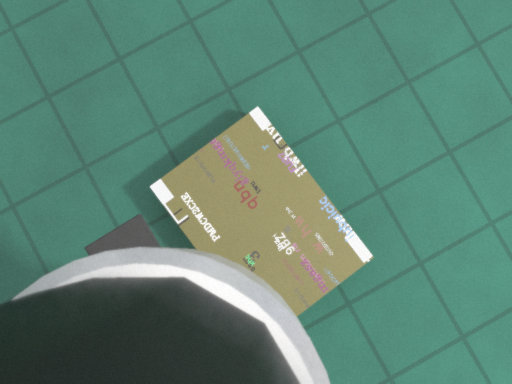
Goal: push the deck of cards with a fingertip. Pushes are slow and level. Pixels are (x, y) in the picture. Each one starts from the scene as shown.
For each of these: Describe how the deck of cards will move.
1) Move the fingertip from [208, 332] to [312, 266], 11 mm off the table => It slides, and turns counterclockwise by about 40° (seen from above).
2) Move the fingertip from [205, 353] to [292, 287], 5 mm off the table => It slides, and turns counterclockwise by about 25° (seen from above).
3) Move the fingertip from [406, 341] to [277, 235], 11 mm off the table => It slides along with almost no turn.
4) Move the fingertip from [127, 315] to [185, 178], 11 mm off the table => It slides, and turns clockwise by about 25° (seen from above).
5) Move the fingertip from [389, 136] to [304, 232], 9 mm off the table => It slides, and turns clockwise by about 15° (seen from above).
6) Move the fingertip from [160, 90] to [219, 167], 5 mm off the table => It slides along with almost no turn.
